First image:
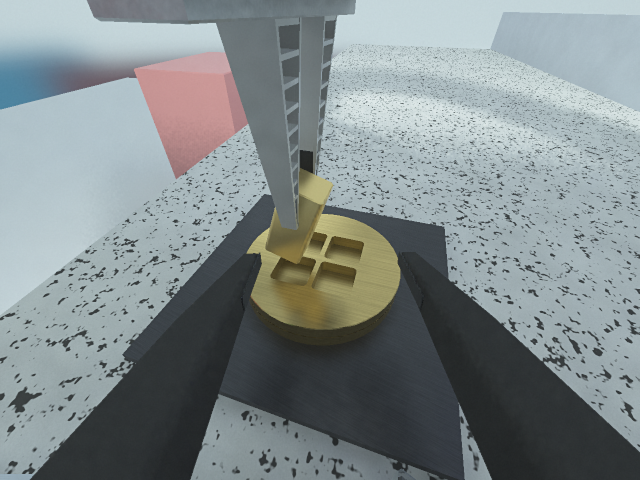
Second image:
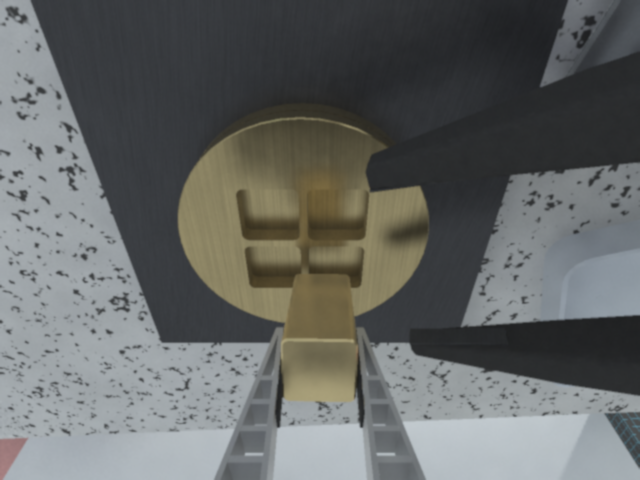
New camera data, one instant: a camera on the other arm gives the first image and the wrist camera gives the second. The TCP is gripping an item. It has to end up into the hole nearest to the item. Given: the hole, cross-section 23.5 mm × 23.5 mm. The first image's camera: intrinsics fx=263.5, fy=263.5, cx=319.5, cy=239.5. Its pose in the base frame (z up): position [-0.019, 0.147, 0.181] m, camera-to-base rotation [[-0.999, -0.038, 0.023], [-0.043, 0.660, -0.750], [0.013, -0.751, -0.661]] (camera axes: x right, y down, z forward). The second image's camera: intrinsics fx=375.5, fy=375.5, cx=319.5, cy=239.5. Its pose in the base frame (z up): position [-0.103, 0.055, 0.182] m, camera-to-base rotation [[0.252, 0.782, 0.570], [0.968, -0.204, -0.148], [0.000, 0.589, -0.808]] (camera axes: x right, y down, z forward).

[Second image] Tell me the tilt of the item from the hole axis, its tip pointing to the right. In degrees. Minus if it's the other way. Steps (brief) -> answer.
Tip at (322, 298)
30 mm back along its center line: (320, 340)
If it were straight, that would be at (322, 359)
The difference has a component of 1.1 px to the left
At about 2.92 px/mm, that's 1.1 / 2.92 = 0.4 mm
Its tail end leans asin(0.4 / 30) = 1° that way, so its tip points to the right
Answer: +1
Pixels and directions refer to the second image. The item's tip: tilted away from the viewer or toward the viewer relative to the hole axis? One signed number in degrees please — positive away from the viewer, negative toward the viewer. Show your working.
Tip at (322, 298)
30 mm back along its center line: (320, 340)
If it were straight, that would be at (322, 359)
The difference has a component of 16.6 px toward the viewer
At about 1.86 px/mm, that's 16.6 / 1.86 = 8.9 mm
Its tail end leans asin(8.9 / 30) = 17° that way, so its tip points away from the viewer
Answer: +17
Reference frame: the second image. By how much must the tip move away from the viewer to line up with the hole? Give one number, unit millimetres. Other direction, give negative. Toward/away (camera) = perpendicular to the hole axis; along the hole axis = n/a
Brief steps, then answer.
The second image: tip at (322, 298), hole at (335, 268)
The first image: tip at (287, 245), hole at (293, 268)
Let g be the gap along the axis, d the offset away from the second image's camera, and s the offset to the right in the second image
s ≈ -6.1 mm
In the second image it looks 12.1 mm out along the axis: 0.65 g + 0.76 d + 0.02 s = 12.1
In the first image it looks -2.5 mm across the axis (right is positive): -0.92 d - 0.38 s = -2.5
Solving: g = 12.7 mm, d = 5.2 mm
Answer: -5.2
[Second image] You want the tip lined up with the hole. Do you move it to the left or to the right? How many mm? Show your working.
Tip at (322, 298), hole at (335, 268)
Gap along the axis ≈ 12.6 mm
Pushed straight in, it lands at (321, 277)
Its miss has a component of 14.1 px to the left
Scale that way ≈ 2.3 px/mm
Offset = 14.1 / 2.3 = 6.1 mm
Answer: 6.1 mm right
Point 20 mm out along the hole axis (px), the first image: (291, 244)
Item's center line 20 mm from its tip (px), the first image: (295, 222)
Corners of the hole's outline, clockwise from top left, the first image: (283, 252), (317, 259), (305, 287), (268, 277)
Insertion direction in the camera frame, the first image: [-0.01, 0.75, 0.66]
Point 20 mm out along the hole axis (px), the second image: (337, 301)
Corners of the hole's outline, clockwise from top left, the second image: (308, 246), (364, 246), (361, 288), (309, 288)
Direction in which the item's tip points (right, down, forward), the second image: [0.02, -0.32, 0.95]
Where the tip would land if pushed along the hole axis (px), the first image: (289, 259)
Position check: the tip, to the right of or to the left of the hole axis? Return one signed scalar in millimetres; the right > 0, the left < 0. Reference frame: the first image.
-2.4
